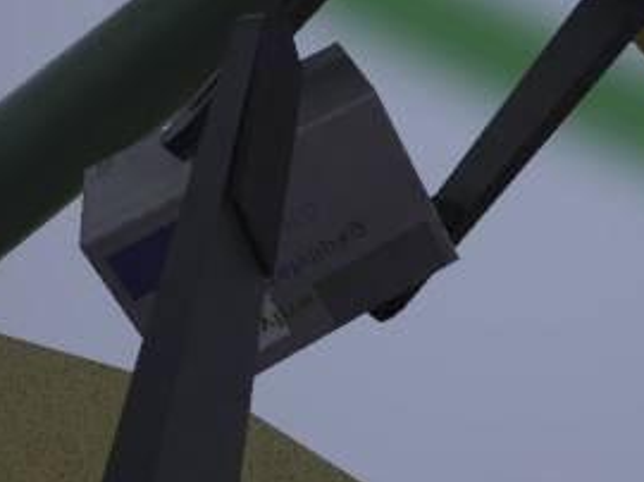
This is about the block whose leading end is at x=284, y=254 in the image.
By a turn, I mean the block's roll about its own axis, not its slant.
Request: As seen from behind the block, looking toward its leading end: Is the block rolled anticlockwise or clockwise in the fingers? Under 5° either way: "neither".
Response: anticlockwise
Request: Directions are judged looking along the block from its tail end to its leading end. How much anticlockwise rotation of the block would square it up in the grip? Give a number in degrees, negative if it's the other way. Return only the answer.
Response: -19
